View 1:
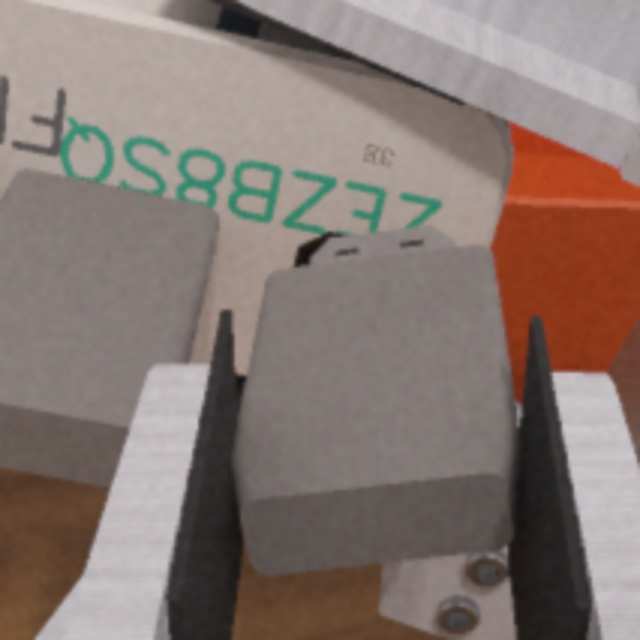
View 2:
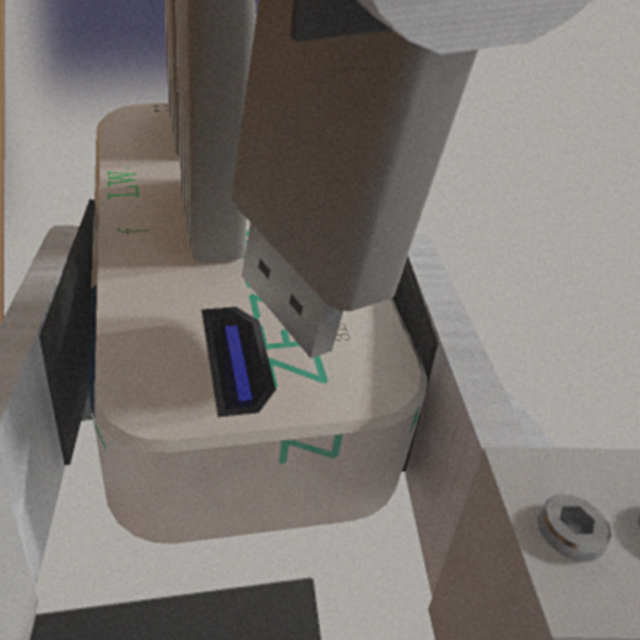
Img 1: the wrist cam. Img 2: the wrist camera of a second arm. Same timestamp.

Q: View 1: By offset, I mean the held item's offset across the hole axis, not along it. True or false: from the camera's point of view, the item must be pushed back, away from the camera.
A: True
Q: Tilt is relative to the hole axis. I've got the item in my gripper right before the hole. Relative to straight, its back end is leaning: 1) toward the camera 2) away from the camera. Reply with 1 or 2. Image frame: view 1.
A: 1
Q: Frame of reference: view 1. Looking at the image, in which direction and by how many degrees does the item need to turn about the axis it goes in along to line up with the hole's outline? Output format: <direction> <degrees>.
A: clockwise 21
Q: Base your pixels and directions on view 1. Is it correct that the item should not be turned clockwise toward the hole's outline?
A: No
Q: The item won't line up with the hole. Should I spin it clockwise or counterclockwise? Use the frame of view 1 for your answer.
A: Spin it 21° clockwise.
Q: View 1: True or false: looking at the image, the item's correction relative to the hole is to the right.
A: False
